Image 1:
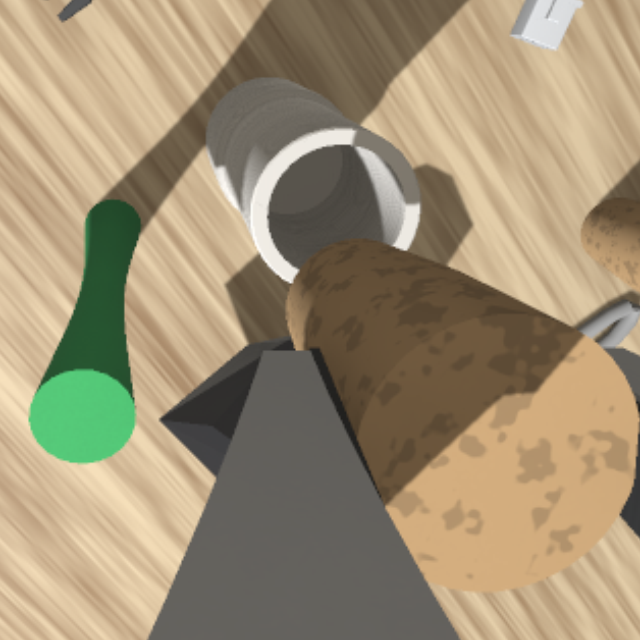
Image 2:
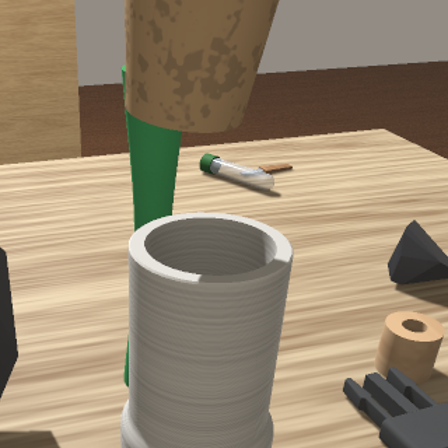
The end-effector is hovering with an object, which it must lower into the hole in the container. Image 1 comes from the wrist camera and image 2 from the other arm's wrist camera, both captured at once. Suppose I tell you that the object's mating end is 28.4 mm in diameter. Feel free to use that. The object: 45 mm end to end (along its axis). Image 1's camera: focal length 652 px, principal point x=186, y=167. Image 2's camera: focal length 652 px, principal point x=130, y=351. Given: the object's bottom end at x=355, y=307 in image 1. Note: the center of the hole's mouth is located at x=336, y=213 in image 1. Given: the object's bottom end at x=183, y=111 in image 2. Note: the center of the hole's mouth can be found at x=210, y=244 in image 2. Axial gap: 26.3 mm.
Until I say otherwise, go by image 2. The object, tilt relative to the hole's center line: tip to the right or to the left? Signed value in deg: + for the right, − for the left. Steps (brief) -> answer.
Tip at x=183, y=111
10 mm back along its center line: x=191, y=59
If it were straight, that would be at x=186, y=58
The difference has a component of 5.4 px to the right
At about 5.17 px/mm, that's 5.4 / 5.17 = 1.0 mm
Its rear end leans asin(1.0 / 10) = 6° that way, so its tip points to the left
Answer: -6
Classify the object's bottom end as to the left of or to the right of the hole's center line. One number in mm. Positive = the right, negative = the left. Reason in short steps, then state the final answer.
Tip at x=183, y=111, hole at x=210, y=244
Gap along the axis ≈ 26.3 mm
Pushed straight in, it lands at x=178, y=231
Its miss has a component of 32.6 px to the left
Scale that way ≈ 4.52 px/mm
Offset = 32.6 / 4.52 = 7.2 mm
Answer: -7.2
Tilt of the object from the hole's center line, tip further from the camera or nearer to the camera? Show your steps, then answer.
If it were straight, the object would be seen about 75° from end-on
It's seen about 73° from end-on
Its rear end leans 75 - 73 = 2° nearer to the camera, so its tip points further from the camera
Answer: Further
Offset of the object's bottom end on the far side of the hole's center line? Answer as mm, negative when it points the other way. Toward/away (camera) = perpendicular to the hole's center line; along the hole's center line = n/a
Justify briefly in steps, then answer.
Image 2: tip at x=183, y=111, hole at x=210, y=244
Image 1: tip at x=355, y=307, hole at x=336, y=213
Let g be the gap along the axis, d the offset away from image 2's camera, and s the offset to the right in image 2
s ≈ -7.2 mm
In image 2 it looks 26.1 mm out along the axis: 0.9 g + 0.43 d + 0.01 s = 26.1
In image 1 it looks -8.5 mm across the axis (right is positive): -0.86 d + 0.5 s = -8.5
Solving: g = 26.4 mm, d = 5.7 mm
Answer: 5.7
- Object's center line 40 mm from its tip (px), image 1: x=475, y=432
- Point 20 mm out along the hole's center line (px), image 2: x=217, y=152
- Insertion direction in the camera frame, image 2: [0.00, 0.82, 0.57]
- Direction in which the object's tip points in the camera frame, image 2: [-0.10, 0.79, 0.61]
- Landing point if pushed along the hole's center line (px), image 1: x=316, y=251
